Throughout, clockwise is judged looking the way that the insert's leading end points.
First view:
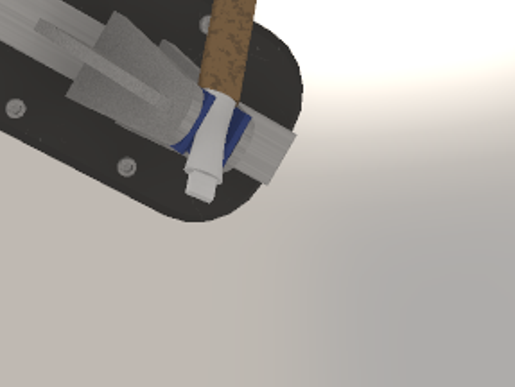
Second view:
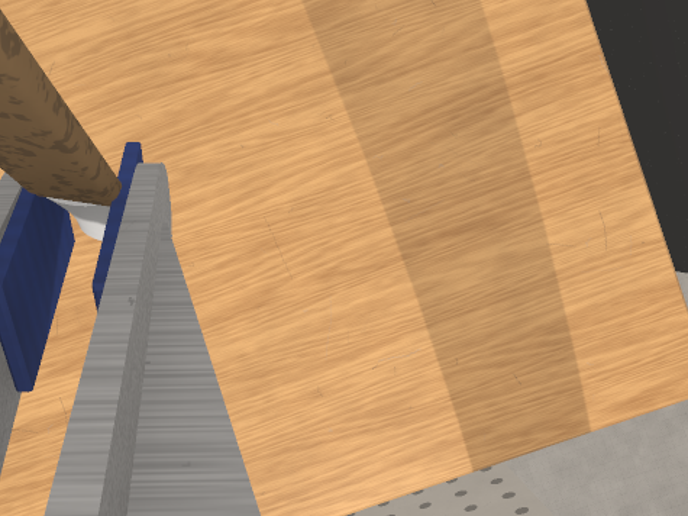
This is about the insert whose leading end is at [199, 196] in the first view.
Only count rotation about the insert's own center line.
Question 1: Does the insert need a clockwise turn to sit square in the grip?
No

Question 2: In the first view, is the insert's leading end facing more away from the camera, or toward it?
Toward
